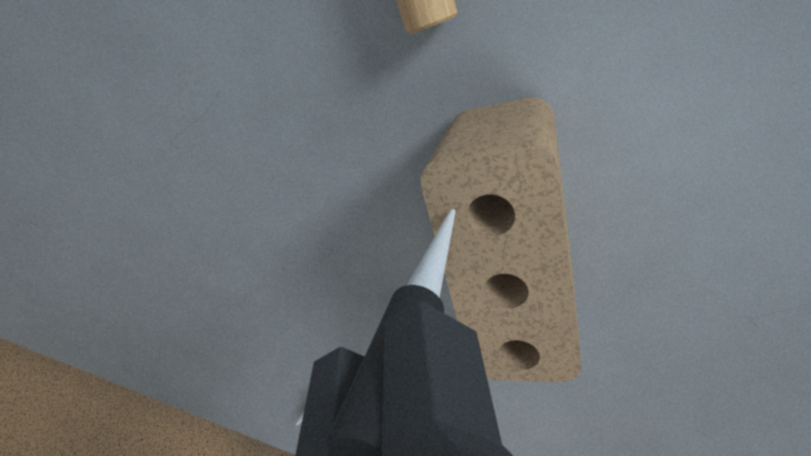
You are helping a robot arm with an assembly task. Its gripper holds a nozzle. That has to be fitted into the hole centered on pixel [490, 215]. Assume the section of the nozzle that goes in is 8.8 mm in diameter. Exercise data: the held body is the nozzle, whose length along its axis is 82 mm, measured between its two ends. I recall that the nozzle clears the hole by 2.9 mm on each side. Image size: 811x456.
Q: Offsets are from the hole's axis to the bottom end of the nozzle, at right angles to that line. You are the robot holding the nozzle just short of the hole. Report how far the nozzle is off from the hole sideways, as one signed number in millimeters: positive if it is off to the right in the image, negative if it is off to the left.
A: -11.6 mm

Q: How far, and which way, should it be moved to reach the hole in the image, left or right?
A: 11.6 mm right
